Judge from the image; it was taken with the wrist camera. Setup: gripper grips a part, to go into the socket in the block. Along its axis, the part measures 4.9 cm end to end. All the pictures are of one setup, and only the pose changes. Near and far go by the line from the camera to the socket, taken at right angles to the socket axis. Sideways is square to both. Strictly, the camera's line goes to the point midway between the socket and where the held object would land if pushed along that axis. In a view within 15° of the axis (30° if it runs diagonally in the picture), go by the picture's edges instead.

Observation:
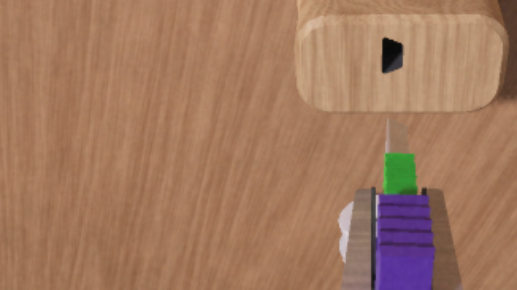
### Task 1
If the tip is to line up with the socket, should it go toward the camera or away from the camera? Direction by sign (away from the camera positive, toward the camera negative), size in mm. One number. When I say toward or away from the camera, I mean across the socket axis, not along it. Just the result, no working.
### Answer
-2.7

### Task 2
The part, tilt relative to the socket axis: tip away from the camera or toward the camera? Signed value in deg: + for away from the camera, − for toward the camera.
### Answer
9

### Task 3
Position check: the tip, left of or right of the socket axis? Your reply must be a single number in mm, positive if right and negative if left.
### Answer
-0.2
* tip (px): x=396, y=137

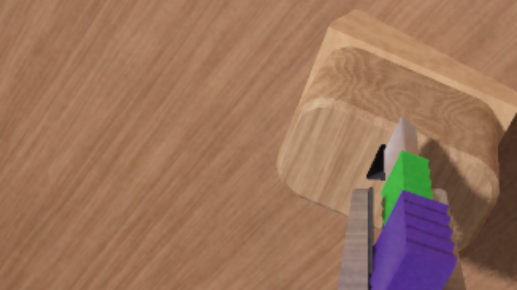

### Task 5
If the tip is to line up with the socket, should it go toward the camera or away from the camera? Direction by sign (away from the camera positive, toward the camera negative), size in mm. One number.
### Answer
12.5

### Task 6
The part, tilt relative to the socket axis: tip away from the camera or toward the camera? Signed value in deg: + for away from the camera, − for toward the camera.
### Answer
-1

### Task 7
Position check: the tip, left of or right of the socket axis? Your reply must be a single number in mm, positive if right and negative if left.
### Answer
2.5
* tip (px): x=401, y=137

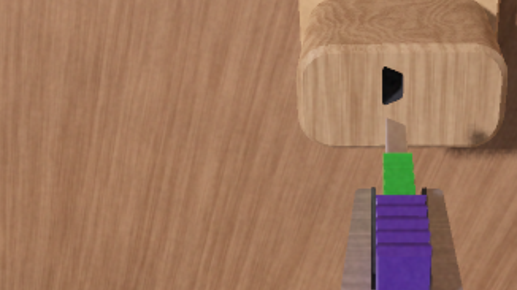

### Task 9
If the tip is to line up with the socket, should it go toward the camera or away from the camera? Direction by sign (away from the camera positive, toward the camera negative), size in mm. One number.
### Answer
0.0

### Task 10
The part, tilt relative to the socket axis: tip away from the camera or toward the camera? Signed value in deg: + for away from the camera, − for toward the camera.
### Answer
0

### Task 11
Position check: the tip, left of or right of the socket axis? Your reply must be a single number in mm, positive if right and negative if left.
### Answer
0.0
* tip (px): x=395, y=137

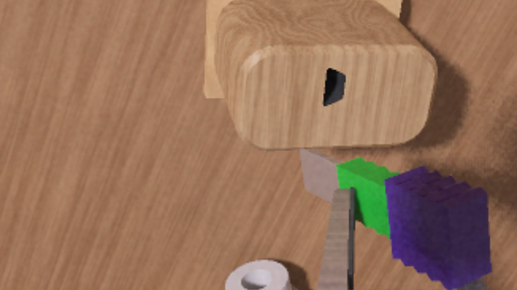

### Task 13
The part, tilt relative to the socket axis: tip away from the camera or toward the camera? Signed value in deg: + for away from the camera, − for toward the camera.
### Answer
5

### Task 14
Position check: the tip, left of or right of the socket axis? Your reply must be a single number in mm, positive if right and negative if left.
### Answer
-13.3
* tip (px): x=310, y=166

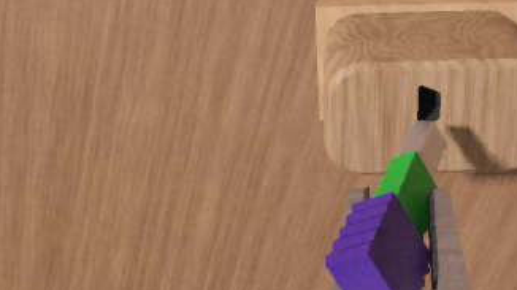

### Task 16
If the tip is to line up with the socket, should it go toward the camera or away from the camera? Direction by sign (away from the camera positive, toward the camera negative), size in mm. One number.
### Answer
-1.5

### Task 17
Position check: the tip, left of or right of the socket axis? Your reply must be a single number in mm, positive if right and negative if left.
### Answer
-1.0
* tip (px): x=432, y=135

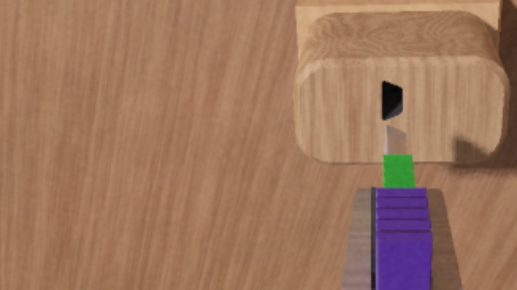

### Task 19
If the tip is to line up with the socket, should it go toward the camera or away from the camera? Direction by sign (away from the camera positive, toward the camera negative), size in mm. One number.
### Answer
-1.5

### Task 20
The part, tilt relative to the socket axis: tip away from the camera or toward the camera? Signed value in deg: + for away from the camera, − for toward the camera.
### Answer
3

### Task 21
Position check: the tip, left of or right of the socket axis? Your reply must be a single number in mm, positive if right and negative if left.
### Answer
0.2
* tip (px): x=395, y=144

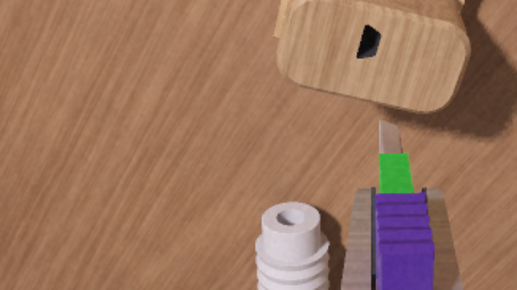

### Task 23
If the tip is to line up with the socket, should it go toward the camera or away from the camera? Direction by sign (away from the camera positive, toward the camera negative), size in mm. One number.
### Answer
-1.4

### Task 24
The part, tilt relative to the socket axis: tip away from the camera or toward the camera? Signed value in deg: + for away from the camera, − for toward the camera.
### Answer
2

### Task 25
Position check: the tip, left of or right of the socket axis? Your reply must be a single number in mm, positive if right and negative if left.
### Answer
3.0
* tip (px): x=388, y=138

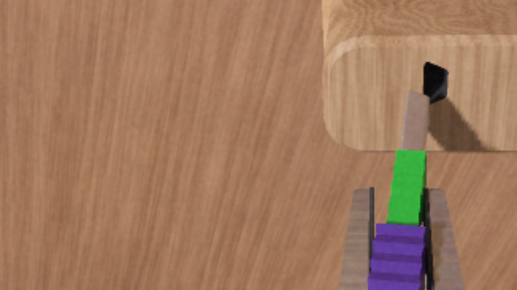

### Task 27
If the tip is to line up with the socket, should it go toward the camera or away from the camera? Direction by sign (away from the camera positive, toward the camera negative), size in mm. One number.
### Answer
-2.1

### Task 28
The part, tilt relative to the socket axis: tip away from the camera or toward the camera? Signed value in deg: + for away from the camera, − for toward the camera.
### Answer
-18

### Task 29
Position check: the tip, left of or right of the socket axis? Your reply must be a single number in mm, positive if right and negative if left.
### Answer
-3.8
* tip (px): x=418, y=105
